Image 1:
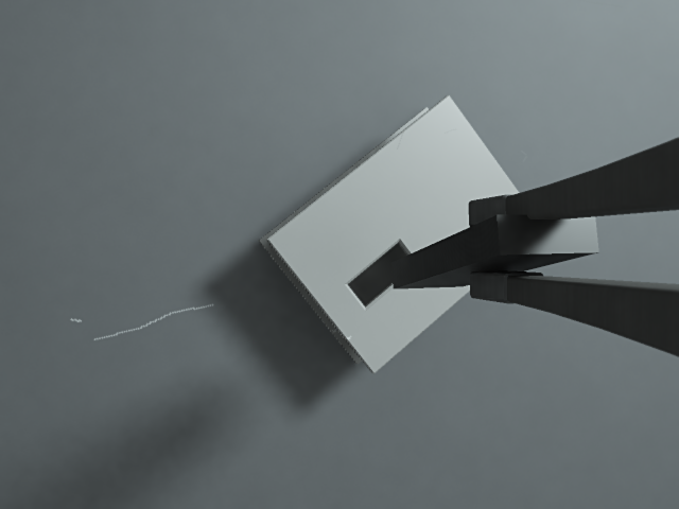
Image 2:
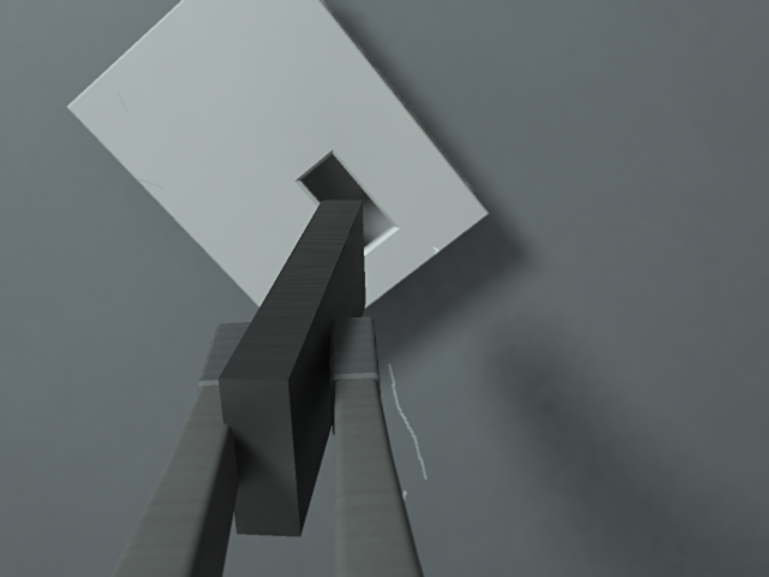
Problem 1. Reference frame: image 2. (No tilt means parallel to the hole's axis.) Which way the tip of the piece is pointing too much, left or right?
It points too much to the right.
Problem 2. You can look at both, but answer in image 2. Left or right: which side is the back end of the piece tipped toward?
Left
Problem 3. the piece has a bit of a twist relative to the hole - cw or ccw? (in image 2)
cw
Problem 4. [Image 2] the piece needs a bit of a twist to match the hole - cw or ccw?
ccw
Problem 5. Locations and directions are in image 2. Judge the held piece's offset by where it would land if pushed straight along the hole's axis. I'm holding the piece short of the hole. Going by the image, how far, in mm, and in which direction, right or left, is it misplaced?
1 mm, left
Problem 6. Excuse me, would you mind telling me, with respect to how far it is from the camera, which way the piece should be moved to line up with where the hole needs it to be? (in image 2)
Farther from the camera
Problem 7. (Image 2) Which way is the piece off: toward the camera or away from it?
Toward the camera, 2 mm.
